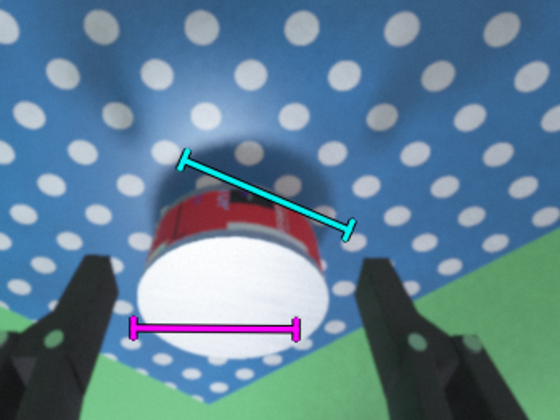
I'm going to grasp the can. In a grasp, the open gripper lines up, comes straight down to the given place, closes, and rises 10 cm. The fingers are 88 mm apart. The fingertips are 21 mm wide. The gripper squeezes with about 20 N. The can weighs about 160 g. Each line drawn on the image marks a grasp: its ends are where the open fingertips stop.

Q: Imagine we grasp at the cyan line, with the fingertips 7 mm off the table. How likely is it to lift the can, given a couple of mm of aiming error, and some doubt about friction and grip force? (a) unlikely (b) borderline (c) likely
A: a
